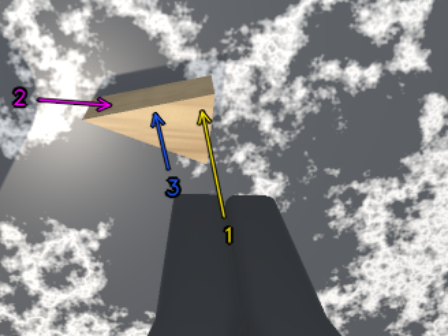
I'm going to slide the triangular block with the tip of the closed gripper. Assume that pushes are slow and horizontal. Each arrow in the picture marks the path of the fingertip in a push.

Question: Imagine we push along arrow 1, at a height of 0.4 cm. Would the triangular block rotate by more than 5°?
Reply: Yes

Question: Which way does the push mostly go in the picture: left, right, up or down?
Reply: up

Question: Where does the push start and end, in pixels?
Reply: From [224, 216] to [202, 112]
